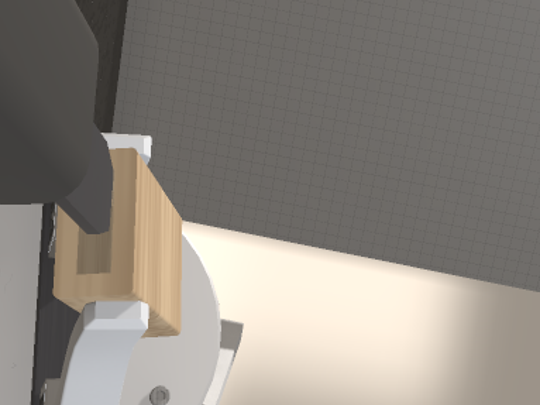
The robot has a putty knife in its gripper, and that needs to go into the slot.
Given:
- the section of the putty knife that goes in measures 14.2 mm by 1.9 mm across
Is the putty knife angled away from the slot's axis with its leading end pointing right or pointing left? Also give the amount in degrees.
Left, 1°
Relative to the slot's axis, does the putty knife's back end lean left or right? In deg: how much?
Right, 1°
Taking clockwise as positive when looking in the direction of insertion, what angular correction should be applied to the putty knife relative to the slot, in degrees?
-2°
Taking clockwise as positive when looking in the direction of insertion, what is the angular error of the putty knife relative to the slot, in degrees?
2°
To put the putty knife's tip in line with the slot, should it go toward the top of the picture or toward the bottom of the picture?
Up
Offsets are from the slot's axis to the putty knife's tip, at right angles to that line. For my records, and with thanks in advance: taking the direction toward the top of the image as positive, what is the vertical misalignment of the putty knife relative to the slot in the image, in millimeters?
-0.9 mm
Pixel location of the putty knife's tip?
[108, 201]
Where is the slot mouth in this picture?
[96, 220]
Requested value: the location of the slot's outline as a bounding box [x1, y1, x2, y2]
[76, 168, 115, 274]
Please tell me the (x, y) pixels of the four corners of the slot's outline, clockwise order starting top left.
[81, 170], [115, 168], [111, 272], [76, 274]
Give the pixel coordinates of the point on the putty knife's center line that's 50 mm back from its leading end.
[15, 86]
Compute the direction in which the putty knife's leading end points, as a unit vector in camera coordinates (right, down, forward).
[-0.02, 0.39, 0.92]
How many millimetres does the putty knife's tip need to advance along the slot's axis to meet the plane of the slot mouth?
16.5 mm
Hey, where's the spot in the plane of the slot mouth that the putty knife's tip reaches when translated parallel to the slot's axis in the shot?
[130, 225]
